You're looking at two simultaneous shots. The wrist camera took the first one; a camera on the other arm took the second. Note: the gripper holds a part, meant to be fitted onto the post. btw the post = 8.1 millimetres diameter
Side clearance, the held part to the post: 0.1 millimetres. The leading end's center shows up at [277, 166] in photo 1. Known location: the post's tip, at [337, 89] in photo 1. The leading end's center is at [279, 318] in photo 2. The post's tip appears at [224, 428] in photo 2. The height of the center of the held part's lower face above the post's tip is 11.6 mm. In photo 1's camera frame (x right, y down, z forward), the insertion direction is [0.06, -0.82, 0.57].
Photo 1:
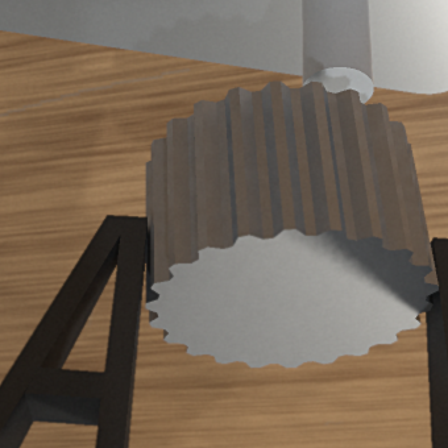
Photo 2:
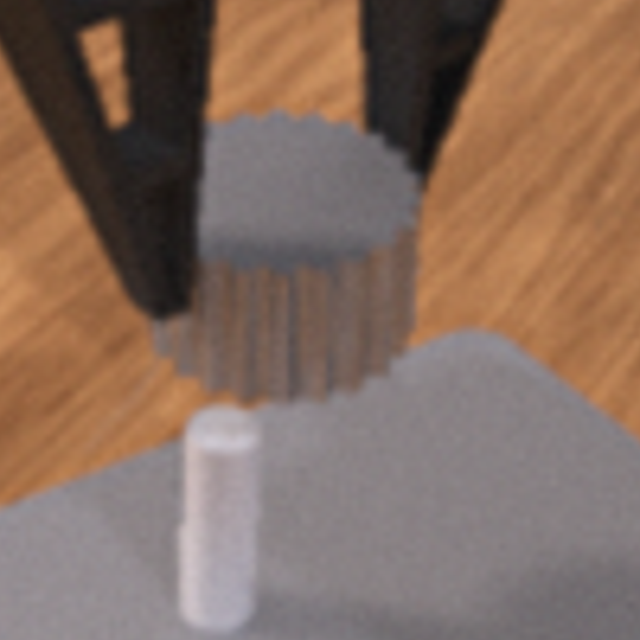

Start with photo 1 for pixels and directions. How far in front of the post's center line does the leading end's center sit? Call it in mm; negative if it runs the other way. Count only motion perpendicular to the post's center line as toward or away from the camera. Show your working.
Photo 1: leading end at [277, 166], post at [337, 89]
Photo 2: leading end at [279, 318], post at [224, 428]
Let g be the gap along the axis, d the offset away from photo 1's camera, and s the offset to the right in photo 1
s ≈ -6.8 mm
In photo 1 it looks 8.0 mm out along the axis: 0.78 g + 0.62 d + 0.02 s = 8.0
In photo 2 it looks 5.4 mm across the axis (right is positive): -0.78 d - 0.62 s = 5.4
Solving: g = 11.6 mm, d = -1.5 mm
=> 1.5

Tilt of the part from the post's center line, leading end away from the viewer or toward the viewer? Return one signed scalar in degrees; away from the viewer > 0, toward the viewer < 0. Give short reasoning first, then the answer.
If it were straight, the part would be seen about 56° from end-on
It's seen about 55° from end-on
Its back end leans 56 - 55 = 1° toward the viewer, so its leading end points away from the viewer
=> 1

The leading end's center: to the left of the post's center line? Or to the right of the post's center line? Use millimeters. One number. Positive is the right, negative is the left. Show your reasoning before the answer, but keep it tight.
Leading end at [277, 166], post at [337, 89]
Gap along the axis ≈ 11.6 mm
Pushed straight on, it lands at [278, 83]
Its miss has a component of 59.4 px to the left
Scale that way ≈ 8.77 px/mm
Offset = 59.4 / 8.77 = 6.8 mm
=> -6.8

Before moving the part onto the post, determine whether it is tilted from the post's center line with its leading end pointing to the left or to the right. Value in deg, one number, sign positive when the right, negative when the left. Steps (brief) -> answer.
Leading end at [277, 166]
10 mm back along its center line: [285, 246]
If it were straight, that would be at [276, 247]
The difference has a component of 8.5 px to the right
At about 9.82 px/mm, that's 8.5 / 9.82 = 0.9 mm
Its back end leans asin(0.9 / 10) = 5° that way, so its leading end points to the left
=> -5
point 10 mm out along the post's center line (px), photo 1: [340, 161]
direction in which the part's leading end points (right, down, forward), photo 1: [-0.02, -0.81, 0.59]
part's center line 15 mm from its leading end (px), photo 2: [280, 203]
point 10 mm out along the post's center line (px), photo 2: [227, 352]
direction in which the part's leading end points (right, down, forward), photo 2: [0.06, 0.72, 0.69]
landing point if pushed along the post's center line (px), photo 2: [274, 406]

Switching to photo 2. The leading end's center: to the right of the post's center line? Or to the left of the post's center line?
right

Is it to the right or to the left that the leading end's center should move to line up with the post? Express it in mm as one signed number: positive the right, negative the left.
-5.3
